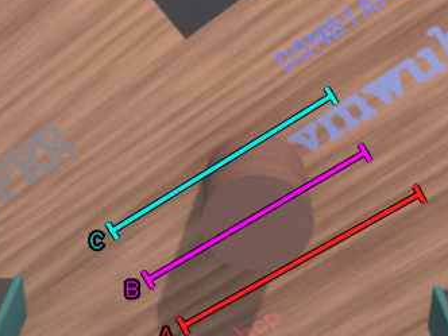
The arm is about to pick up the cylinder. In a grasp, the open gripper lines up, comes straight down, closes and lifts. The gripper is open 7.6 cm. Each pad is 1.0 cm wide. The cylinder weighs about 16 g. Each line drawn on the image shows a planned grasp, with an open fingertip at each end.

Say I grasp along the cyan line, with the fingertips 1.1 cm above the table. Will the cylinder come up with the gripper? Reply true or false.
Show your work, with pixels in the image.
Open fingertips: (112, 230) and (331, 95)
Way in: clear.
The fingers overlap it by 1.3 cm from their tips.
They meet a corner or a slope.
That's too steep for friction to hold.
Answer: false
